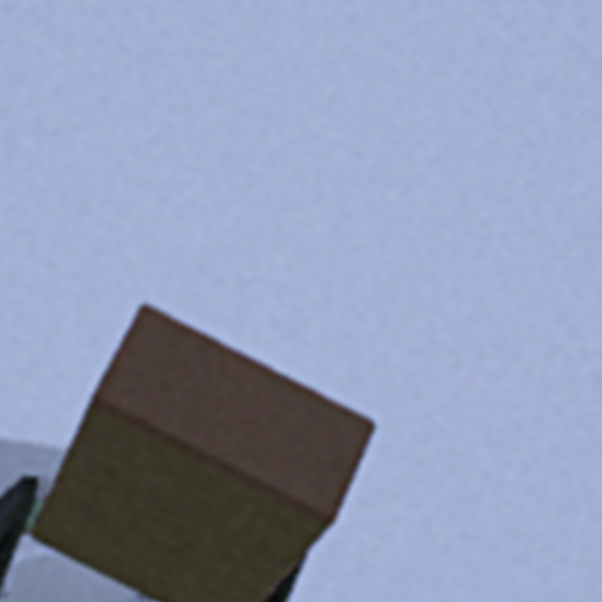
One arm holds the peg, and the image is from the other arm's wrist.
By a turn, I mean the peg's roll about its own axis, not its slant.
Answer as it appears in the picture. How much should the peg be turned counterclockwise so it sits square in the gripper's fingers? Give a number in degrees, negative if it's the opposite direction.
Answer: 21
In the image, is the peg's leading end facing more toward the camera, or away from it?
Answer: Toward
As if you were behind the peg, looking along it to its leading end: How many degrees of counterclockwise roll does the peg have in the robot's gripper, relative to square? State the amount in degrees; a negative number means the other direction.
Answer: 21
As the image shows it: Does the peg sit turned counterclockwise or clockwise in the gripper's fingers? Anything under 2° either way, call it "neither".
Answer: Clockwise
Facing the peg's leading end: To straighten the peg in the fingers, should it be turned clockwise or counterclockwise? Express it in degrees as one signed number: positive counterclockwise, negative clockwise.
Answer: 21
